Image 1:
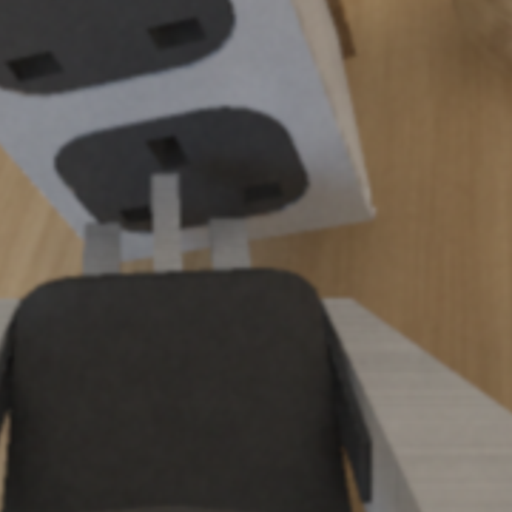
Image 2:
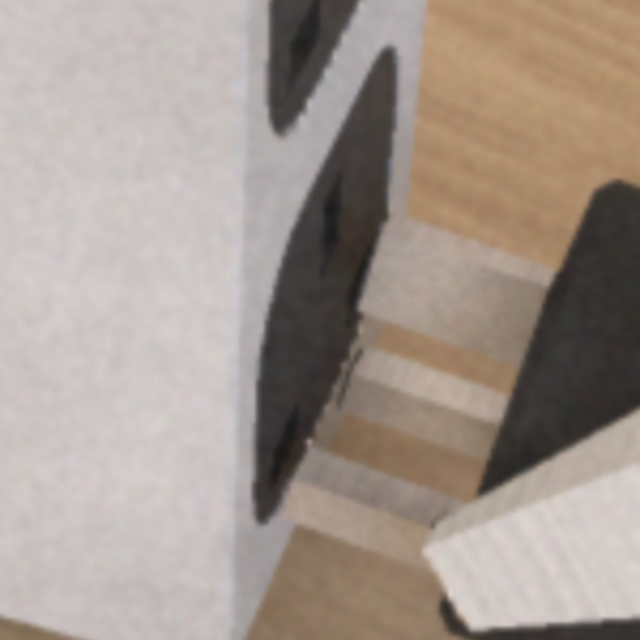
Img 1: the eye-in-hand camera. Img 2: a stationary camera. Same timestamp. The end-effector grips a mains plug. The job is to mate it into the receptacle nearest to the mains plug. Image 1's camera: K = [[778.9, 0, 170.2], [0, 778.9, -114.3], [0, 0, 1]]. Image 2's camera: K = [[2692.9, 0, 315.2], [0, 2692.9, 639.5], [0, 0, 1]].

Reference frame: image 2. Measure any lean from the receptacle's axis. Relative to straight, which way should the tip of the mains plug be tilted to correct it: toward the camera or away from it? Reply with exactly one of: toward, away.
away

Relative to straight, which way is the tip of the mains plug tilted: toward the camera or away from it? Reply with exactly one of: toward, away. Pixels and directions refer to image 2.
toward

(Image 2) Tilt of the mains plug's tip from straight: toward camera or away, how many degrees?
Toward, 5°

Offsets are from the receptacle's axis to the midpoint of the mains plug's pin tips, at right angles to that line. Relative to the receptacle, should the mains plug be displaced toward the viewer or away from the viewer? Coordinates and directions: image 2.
Away from the viewer

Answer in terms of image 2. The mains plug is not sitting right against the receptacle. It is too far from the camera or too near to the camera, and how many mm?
Too near to the camera, by 1.8 mm.

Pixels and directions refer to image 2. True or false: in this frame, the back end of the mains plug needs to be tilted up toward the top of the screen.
True

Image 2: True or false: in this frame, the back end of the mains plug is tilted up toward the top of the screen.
False

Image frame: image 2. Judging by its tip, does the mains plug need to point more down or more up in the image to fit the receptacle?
down

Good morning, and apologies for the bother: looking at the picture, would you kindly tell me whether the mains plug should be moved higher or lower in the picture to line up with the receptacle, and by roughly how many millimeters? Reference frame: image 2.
Higher, by 3.6 mm
